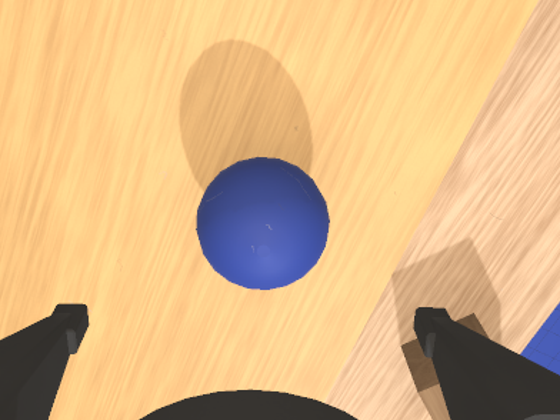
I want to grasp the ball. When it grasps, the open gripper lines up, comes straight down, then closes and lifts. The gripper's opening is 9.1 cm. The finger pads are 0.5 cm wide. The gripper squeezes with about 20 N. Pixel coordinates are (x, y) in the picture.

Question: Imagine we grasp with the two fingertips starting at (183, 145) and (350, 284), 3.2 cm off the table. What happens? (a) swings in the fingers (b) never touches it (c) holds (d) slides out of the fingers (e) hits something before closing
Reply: c
